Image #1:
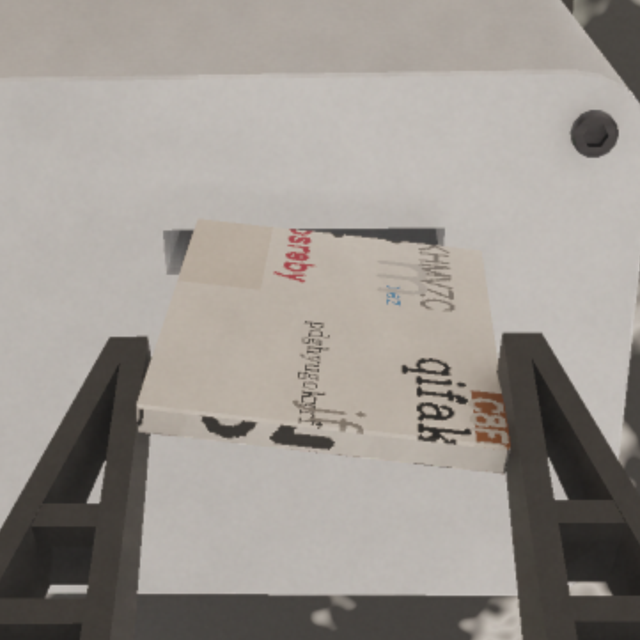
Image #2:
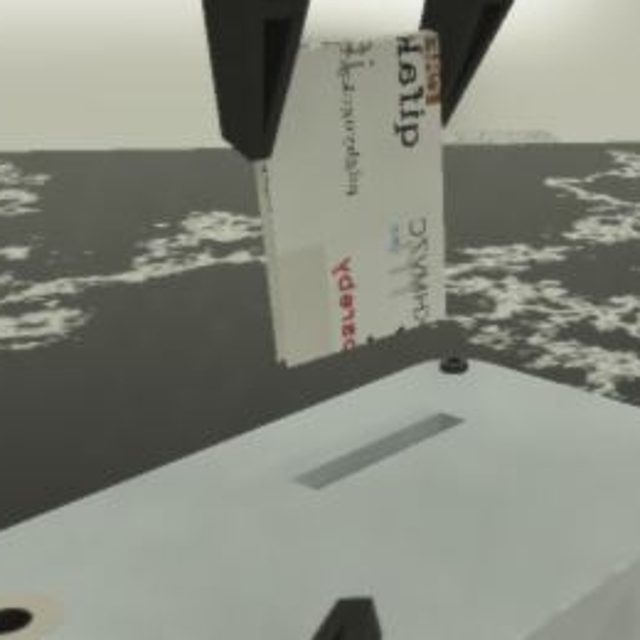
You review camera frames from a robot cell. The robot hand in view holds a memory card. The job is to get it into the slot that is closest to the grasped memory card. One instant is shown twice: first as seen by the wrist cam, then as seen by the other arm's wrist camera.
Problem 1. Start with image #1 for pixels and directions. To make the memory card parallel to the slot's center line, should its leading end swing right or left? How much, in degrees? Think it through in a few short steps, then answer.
Leading end at [338, 245]
30 mm back along its center line: [322, 425]
If it were straight, that would be at [335, 406]
The difference has a component of 12.0 px left
At about 15.38 px/mm, that's 12.0 / 15.38 = 0.8 mm
Its rear end leans asin(0.8 / 30) = 2° that way, so its leading end points right
So: 2° left

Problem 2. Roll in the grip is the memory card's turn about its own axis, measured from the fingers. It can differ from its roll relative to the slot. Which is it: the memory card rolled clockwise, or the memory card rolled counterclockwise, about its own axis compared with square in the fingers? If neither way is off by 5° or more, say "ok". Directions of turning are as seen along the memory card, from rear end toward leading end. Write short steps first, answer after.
Across its leading end, its midline runs from [197, 229] to [479, 261]
Square in the fingers, that would run from [197, 244] to [481, 245]
So it's rolled about 7° clockwise
So: clockwise

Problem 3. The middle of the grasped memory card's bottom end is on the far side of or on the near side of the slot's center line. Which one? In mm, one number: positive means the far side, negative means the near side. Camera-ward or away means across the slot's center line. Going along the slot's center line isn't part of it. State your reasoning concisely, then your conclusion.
Image #1: leading end at [338, 245], slot at [303, 251]
Image #2: leading end at [365, 339], slot at [382, 448]
Let g be the gap along the axis, d the offset away from image #1's camera, and s the offset to the right in image #1
s ≈ 3.1 mm
In image #1 it looks -0.7 mm out along the axis: 0.35 g + 0.94 d - 0.03 s = -0.7
In image #2 it looks 13.0 mm out along the axis: 0.91 g - 0.3 d + 0.27 s = 13.0
Solving: g = 11.7 mm, d = -5.0 mm
So: -5.0

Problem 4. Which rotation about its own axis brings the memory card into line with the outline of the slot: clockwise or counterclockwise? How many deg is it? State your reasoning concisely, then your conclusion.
Across its leading end, its midline runs from [197, 229] to [479, 261]
Matched to the slot, that would run from [197, 244] to [481, 245]
So it's rolled about 7° clockwise
So: 7° counterclockwise

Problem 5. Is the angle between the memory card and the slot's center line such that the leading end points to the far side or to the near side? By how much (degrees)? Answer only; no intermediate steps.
3° to the near side

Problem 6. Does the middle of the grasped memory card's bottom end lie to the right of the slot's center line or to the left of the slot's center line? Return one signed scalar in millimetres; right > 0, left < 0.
3.1

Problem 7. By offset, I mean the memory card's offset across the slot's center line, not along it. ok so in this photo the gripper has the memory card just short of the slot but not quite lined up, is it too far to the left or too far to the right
too far to the right

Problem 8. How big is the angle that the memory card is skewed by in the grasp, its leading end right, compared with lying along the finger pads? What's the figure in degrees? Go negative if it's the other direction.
3

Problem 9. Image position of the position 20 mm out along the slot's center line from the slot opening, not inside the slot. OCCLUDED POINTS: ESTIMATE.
[296, 338]

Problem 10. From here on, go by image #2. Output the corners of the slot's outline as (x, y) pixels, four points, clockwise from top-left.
[289, 479], [440, 411], [466, 420], [316, 490]

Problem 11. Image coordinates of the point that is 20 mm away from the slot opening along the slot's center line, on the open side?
[370, 283]

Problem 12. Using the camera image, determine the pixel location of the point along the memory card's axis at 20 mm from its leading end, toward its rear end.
[354, 163]

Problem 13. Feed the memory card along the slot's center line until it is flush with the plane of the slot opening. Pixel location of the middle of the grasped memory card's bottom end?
[373, 429]

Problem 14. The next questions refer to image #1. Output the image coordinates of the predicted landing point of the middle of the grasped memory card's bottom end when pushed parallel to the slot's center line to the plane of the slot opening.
[338, 201]

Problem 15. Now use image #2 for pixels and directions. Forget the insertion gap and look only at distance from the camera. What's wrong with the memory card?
Too far from the camera.

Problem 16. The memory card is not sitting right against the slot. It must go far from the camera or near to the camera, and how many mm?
Near to the camera, by 5.8 mm.
